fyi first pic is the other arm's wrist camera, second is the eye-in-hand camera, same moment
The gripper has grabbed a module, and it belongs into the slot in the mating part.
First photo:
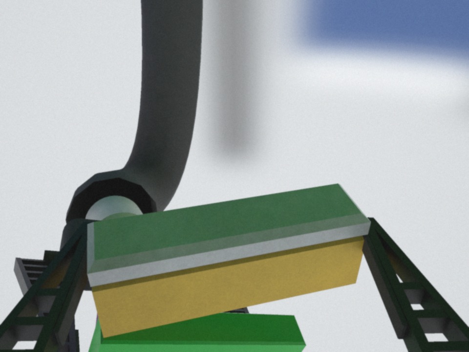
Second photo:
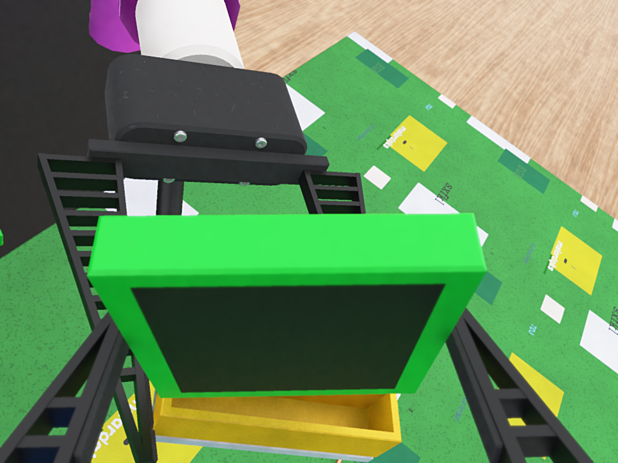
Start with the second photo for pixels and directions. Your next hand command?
Swing the module's tail end 19.2° to the right and 3.3° toward the top of the picture, pivoting on its leading end. Move the module 6.3 mm to the right. Then slide it straight in.
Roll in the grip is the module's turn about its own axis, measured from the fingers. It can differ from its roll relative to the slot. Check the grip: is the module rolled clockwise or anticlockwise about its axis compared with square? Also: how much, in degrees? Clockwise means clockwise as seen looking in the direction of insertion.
0.0°
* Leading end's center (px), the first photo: [210, 326]
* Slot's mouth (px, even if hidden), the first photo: [229, 285]
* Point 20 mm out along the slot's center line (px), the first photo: [229, 327]
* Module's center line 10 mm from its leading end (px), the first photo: [200, 345]
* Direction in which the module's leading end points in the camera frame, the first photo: [0.34, -0.79, -0.51]
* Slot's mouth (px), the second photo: [289, 398]
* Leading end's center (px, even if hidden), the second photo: [288, 374]
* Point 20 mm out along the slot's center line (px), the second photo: [313, 373]
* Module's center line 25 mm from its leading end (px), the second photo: [288, 338]
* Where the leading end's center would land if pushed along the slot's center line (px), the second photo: [269, 396]
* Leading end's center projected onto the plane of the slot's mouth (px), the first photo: [209, 289]
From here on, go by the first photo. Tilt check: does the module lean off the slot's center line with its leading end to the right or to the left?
Right
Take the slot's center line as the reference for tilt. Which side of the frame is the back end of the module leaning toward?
Left
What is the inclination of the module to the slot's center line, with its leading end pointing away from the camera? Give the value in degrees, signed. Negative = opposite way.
1.3
